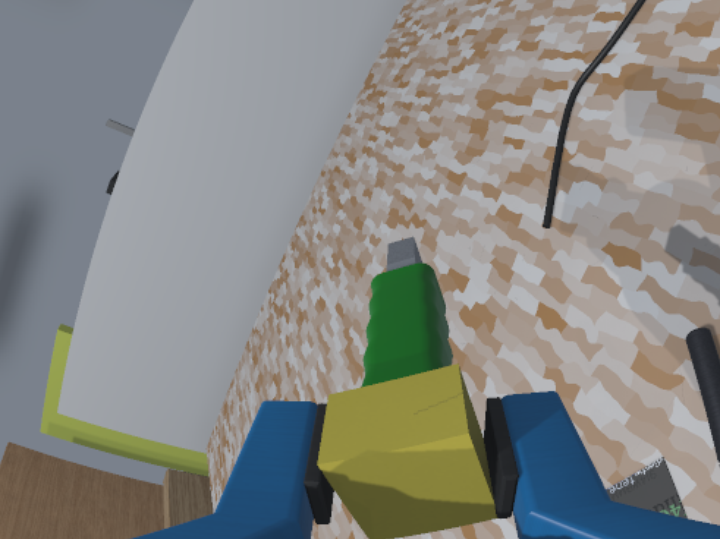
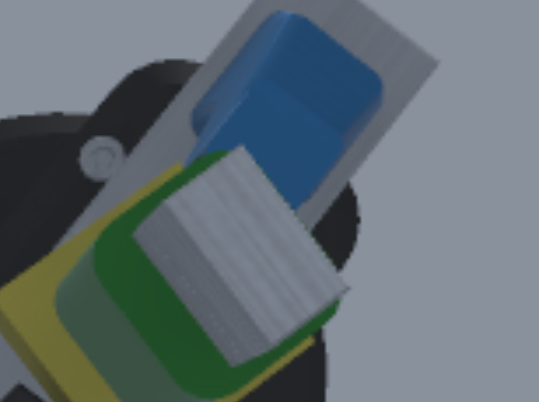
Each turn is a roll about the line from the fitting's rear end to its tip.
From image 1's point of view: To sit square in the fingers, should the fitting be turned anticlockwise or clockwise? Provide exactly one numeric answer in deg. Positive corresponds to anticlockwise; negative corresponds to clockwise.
-15
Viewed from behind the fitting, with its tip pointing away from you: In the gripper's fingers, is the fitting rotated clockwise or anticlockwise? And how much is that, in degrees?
15 degrees anticlockwise
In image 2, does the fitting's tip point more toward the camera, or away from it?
toward
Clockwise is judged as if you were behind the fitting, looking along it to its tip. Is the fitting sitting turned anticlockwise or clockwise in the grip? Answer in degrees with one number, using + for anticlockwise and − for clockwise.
+15
